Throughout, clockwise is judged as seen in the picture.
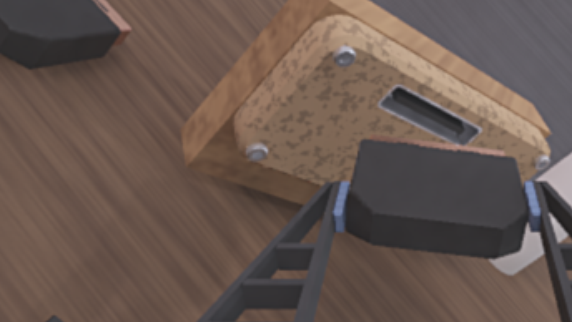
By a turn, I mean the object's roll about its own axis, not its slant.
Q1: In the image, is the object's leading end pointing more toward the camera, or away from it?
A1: Away
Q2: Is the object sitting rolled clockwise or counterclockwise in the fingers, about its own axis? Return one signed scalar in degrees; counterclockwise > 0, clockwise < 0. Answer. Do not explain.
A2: -8.0
